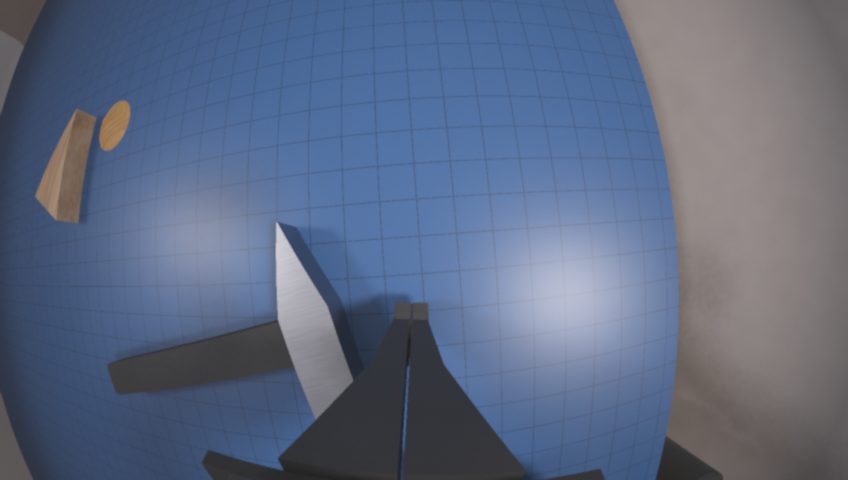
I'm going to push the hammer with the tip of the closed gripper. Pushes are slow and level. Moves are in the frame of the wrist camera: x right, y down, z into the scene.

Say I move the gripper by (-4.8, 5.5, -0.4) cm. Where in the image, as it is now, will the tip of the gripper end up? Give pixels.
(324, 410)

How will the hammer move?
It slides, and turns clockwise by about 30° (seen from above).
